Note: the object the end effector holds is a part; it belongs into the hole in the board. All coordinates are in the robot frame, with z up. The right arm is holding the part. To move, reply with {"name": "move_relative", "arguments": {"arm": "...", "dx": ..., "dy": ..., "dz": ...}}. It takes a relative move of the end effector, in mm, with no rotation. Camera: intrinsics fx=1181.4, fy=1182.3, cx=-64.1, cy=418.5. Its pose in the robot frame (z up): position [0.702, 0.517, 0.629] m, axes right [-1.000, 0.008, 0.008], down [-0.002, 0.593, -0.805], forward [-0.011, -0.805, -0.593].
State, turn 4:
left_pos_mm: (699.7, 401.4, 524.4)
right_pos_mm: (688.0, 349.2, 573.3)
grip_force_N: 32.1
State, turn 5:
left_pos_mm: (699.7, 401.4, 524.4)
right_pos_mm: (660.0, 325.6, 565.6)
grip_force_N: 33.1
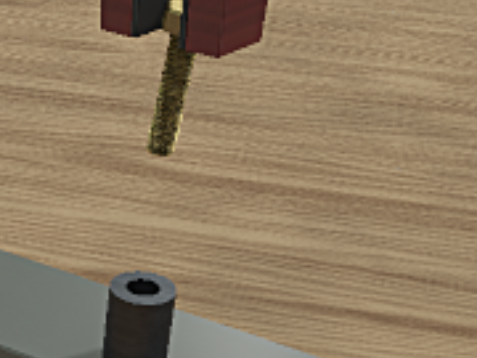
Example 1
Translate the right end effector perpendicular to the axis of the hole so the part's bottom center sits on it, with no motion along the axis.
{"name": "move_relative", "arguments": {"arm": "right", "dx": -0.1, "dy": 0.2, "dz": 0.0}}
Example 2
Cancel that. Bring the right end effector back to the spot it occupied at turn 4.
{"name": "move_relative", "arguments": {"arm": "right", "dx": 28.0, "dy": 23.6, "dz": 7.7}}
